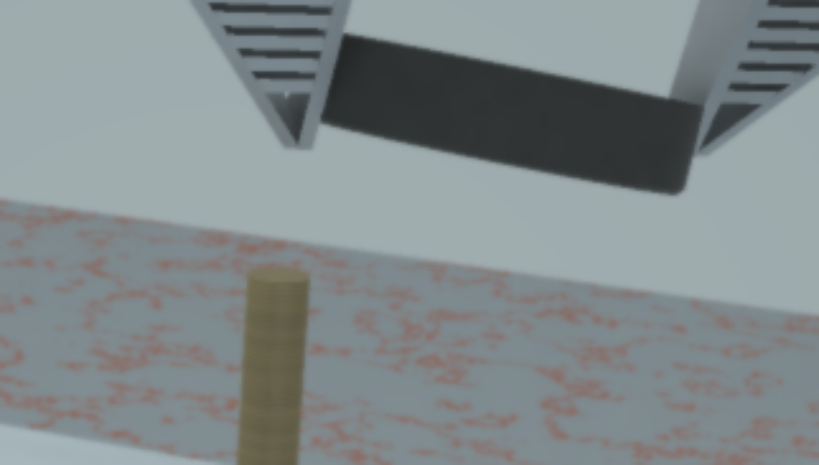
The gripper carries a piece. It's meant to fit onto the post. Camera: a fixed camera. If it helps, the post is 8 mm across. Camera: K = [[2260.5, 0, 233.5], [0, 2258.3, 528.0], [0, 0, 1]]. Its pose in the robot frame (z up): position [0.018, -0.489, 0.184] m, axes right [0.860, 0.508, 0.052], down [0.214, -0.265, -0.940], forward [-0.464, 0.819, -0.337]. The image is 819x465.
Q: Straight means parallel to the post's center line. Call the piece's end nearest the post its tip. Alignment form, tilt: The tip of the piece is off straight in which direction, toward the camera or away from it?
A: The tip is off straight by 8.1° toward the camera.
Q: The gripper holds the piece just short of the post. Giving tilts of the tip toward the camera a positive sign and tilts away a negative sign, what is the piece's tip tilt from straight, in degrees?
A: +8.1°
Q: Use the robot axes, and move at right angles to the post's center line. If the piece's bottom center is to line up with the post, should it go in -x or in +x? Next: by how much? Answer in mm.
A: -x, 20.1 mm
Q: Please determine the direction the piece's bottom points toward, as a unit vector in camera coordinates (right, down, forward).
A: [-0.20, 0.96, 0.21]
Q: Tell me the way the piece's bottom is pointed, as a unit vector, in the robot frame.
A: [-0.06, -0.18, -0.98]
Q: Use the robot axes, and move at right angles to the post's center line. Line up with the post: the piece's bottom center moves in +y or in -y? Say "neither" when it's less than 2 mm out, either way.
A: -y
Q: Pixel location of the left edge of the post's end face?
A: [246, 272]
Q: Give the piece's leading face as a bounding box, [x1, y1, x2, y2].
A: [307, 118, 682, 196]
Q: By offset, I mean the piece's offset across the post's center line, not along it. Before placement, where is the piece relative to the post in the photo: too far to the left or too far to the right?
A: It's too far to the right.
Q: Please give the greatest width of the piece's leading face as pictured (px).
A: 383 px
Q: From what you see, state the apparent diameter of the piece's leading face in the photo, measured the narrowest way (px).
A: 11 px
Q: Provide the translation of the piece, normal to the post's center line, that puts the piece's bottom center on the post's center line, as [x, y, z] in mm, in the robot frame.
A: [-20.1, -17.2, 0.0]
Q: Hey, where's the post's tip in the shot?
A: [278, 274]
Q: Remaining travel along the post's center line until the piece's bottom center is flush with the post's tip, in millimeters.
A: 15.4 mm
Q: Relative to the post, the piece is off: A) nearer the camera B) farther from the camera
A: B
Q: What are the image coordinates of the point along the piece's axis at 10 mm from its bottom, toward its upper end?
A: [511, 77]
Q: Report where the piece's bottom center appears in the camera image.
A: [493, 157]
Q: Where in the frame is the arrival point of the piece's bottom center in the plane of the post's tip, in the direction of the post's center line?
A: [482, 277]
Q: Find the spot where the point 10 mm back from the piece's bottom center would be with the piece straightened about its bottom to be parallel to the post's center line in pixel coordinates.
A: [500, 76]
